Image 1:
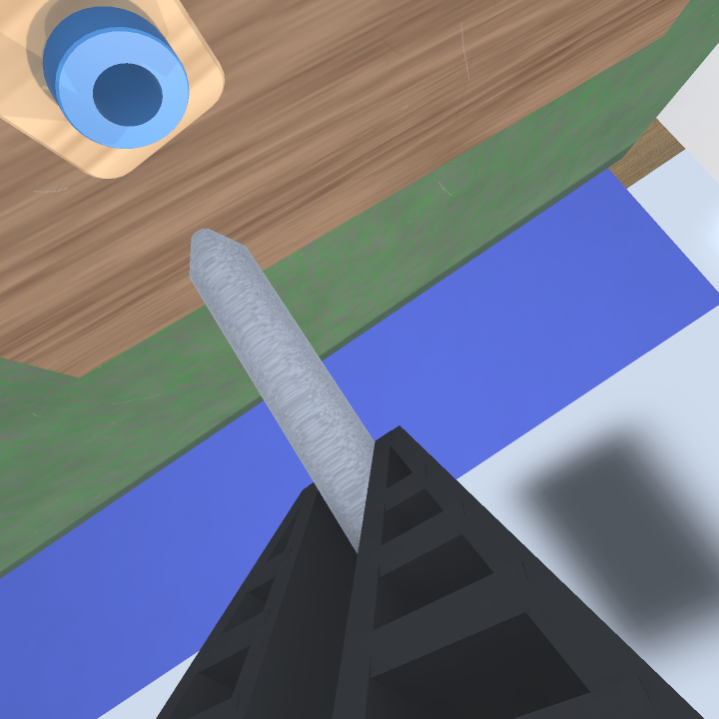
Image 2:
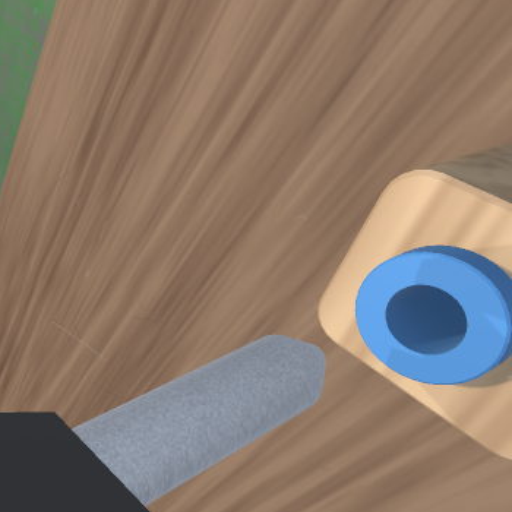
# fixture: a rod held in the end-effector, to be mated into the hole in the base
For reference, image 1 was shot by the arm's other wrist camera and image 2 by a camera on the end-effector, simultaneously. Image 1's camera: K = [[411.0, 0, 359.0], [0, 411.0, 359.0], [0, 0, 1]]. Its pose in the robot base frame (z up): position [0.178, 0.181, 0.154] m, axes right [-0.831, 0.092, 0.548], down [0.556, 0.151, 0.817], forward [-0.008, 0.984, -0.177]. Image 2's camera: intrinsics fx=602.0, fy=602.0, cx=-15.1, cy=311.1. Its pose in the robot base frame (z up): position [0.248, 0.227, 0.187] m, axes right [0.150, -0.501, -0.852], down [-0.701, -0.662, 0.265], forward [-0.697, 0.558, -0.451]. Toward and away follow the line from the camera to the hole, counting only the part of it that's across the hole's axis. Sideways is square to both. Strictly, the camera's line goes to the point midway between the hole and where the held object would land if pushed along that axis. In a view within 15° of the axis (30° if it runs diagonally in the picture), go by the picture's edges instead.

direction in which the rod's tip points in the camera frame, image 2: [0.84, -0.28, 0.46]
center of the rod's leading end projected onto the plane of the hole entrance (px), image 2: (424, 301)
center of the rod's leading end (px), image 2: (312, 357)
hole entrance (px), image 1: (129, 96)
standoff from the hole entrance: 31.7 mm
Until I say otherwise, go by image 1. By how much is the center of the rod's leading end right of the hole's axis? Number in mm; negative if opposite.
-2.4
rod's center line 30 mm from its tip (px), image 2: (169, 434)
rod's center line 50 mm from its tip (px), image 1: (353, 476)
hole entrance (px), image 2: (424, 320)
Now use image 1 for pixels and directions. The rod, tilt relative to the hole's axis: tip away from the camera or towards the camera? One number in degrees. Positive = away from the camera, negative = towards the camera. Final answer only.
1
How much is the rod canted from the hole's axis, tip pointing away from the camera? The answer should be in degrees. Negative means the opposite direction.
1
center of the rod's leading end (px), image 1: (202, 236)
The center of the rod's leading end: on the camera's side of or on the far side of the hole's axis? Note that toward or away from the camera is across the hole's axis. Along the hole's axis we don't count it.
far side
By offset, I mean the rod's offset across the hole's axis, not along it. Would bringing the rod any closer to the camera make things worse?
No
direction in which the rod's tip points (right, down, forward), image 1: [-0.55, -0.81, 0.20]
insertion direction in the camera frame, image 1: [-0.55, -0.82, 0.18]
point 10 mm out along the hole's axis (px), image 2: (392, 336)
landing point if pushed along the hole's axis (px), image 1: (123, 112)
